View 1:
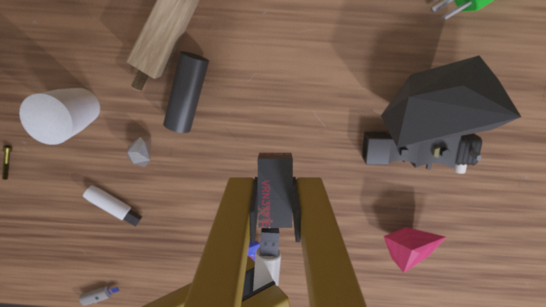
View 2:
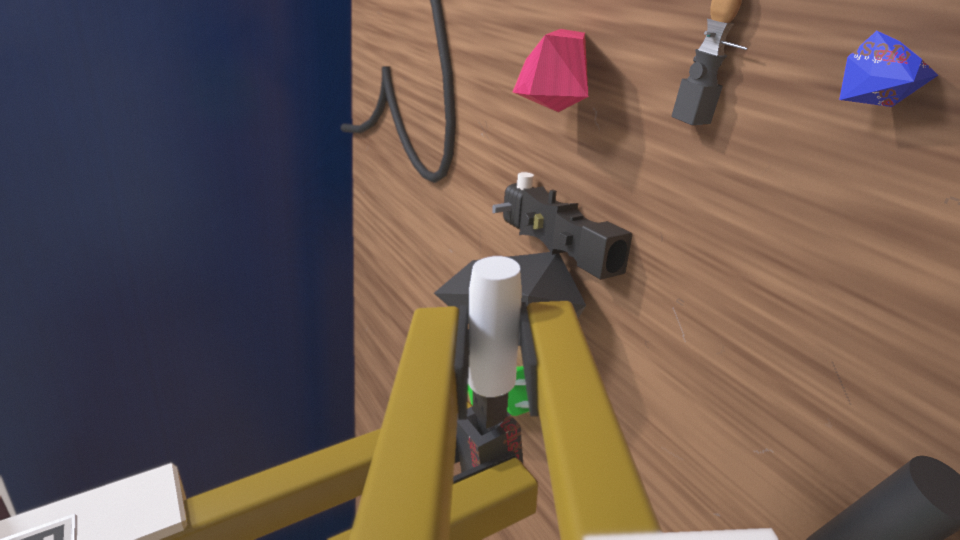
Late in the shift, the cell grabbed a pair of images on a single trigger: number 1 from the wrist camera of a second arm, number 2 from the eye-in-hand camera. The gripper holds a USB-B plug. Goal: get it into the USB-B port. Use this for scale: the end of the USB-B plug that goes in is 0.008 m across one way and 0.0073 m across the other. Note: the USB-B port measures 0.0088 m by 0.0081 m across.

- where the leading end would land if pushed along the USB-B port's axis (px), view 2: [491, 424]
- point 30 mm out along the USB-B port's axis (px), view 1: [275, 283]
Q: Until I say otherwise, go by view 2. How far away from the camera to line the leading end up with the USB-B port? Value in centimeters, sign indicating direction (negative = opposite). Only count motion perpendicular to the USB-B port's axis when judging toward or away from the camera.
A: 0.18
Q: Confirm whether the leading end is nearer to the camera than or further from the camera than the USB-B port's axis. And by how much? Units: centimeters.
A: nearer, 0.18 cm
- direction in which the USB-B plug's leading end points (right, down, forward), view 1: [0.07, -0.96, -0.27]
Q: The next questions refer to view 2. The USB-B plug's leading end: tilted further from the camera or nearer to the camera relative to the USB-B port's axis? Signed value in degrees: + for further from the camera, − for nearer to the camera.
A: 2
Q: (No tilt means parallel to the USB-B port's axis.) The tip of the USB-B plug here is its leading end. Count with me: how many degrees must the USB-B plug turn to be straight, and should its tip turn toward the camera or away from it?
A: 2 degrees, toward the camera.
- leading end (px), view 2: [490, 415]
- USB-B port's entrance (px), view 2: [485, 420]
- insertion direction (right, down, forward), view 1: [0.00, -0.98, -0.19]
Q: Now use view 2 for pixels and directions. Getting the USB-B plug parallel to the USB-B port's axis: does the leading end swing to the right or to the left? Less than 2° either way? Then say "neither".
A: right
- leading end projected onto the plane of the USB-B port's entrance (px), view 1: [270, 221]
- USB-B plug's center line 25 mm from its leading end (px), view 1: [266, 276]
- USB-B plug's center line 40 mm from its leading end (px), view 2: [495, 294]
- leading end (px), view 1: [270, 228]
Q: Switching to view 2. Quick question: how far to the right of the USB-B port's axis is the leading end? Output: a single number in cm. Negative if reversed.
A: 0.14
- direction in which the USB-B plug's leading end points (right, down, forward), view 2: [-0.02, 0.85, 0.52]
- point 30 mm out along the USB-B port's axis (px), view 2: [475, 334]
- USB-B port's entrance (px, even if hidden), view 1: [275, 221]
